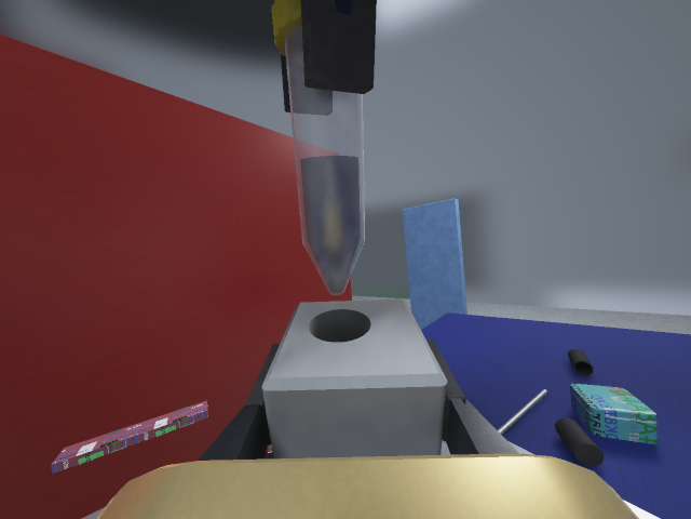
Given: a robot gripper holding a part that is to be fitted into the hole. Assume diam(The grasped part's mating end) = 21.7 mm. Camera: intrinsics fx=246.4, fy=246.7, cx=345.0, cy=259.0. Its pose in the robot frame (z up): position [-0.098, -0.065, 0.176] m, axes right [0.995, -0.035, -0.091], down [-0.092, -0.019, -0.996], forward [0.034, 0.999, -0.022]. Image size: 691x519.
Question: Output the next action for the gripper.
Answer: It's lined up and straight, so guide it straight in.
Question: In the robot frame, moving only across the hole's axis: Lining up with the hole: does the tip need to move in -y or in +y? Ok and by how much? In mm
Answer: +y, 0.4 mm
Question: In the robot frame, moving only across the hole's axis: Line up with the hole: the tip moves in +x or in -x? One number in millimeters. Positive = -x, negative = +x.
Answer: -0.6
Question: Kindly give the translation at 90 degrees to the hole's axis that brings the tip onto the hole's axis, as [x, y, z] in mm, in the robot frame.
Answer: [0.6, 0.4, 0.1]
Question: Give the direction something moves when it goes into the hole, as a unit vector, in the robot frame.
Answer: [-0.04, 0.25, -0.97]
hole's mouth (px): [339, 323]
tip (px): [336, 292]
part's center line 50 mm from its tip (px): [328, 144]
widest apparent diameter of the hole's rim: 62 px
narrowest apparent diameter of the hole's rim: 33 px
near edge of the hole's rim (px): [340, 342]
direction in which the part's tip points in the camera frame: [0.04, 0.96, 0.27]
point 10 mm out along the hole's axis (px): [338, 300]
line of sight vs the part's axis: 67°
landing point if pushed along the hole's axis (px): [338, 324]
